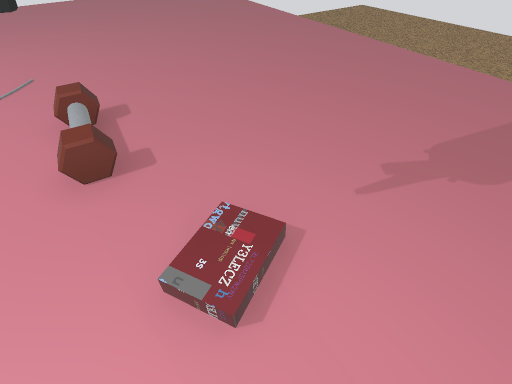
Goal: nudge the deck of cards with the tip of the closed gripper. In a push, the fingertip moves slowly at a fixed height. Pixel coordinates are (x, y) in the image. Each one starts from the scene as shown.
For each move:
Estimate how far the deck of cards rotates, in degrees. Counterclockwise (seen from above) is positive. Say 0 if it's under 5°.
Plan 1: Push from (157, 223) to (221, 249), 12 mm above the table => 0
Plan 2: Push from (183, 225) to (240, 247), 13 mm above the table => -26
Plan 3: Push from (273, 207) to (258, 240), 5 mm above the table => -7
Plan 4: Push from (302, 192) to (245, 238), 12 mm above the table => 0
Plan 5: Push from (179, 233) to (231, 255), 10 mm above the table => 0
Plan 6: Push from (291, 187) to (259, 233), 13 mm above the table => -6
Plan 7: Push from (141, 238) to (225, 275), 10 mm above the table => 37
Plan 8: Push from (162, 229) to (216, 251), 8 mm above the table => 0
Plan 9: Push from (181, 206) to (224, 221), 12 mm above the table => -14
